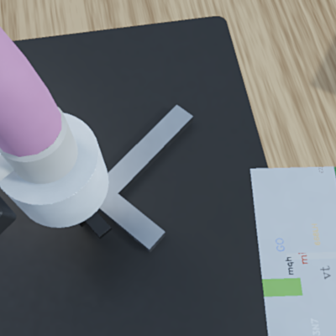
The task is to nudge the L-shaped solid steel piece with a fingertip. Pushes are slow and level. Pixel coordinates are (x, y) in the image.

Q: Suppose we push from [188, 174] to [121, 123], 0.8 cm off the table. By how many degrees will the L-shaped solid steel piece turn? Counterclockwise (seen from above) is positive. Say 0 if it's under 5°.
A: 42
